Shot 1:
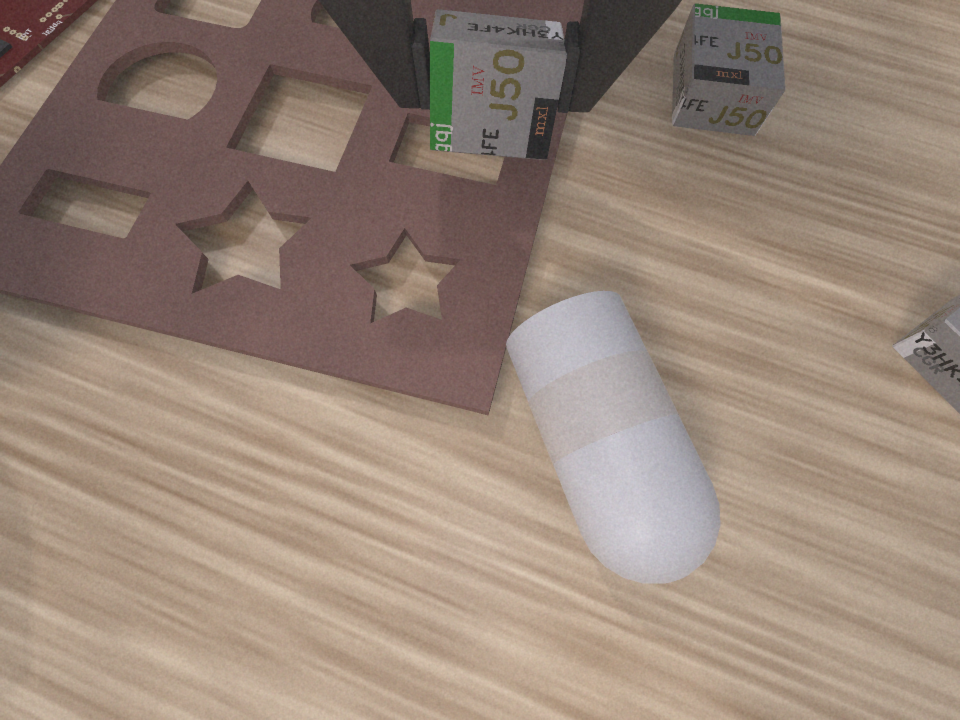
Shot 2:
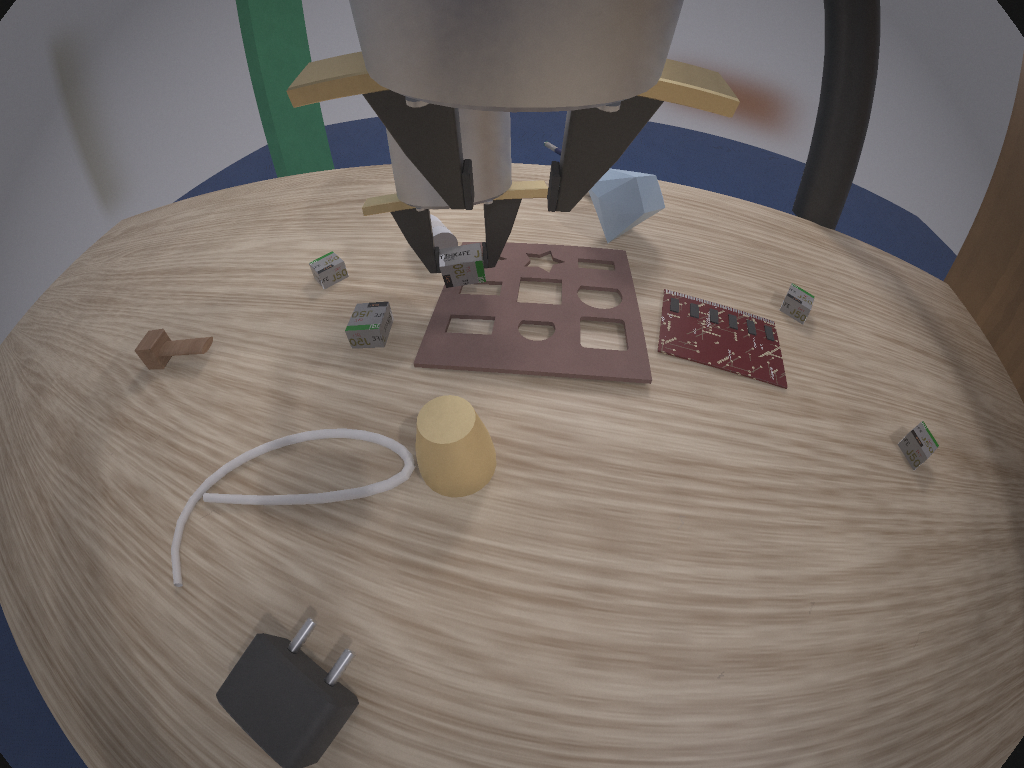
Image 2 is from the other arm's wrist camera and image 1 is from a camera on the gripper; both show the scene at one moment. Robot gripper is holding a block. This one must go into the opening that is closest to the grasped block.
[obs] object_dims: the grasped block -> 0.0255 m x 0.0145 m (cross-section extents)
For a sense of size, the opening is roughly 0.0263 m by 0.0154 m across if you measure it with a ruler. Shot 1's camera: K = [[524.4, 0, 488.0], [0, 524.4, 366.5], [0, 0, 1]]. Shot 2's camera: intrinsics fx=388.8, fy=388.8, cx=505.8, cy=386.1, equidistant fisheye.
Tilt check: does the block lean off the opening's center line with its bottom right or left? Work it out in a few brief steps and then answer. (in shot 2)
Bottom at (465, 276)
20 mm back along its center line: (460, 256)
If it were straight, that would be at (462, 249)
The difference has a component of 2.4 px left
At about 1.66 px/mm, that's 2.4 / 1.66 = 1.4 mm
Its tail end leans asin(1.4 / 20) = 4° that way, so its bottom points right
So: right

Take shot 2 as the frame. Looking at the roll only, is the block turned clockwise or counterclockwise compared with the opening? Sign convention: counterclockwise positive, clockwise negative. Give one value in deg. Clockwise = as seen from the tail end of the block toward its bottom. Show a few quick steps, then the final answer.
Across its bottom, its midline runs from (445, 279) to (485, 273)
Matched to the opening, that would run from (446, 276) to (485, 277)
So it's rolled about 13° counterclockwise
So: 13

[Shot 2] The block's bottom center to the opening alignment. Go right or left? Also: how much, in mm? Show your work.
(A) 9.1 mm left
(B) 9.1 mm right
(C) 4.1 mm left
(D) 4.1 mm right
Bottom at (465, 276), opening at (480, 287)
Gap along the axis ≈ 7.3 mm
Pushed straight in, it lands at (466, 285)
Its miss has a component of 14.1 px left
Scale that way ≈ 1.55 px/mm
Offset = 14.1 / 1.55 = 9.1 mm
So: B

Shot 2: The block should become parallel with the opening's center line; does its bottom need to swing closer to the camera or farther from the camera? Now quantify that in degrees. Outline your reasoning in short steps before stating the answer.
If it were straight, the block would be seen about 57° from end-on
It's seen about 39° from end-on
Its tail end leans 57 - 39 = 18° closer to the camera, so its bottom points farther from the camera
So: closer, 18°

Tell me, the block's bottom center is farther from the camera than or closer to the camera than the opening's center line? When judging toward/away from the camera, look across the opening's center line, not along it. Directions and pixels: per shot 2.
farther

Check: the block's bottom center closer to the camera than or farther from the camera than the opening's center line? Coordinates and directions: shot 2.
farther
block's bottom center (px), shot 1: (488, 138)
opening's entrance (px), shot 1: (450, 147)
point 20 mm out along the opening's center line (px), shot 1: (445, 77)
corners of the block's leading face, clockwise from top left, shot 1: (434, 117), (542, 127), (546, 161), (429, 151)
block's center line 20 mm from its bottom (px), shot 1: (498, 41)
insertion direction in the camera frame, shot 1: [-0.01, 0.33, 0.94]
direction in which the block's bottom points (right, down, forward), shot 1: [-0.09, 0.60, 0.79]
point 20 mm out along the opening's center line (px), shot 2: (478, 261)
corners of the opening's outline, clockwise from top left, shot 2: (463, 280), (502, 281), (499, 295), (458, 293)
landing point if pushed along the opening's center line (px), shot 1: (488, 161)
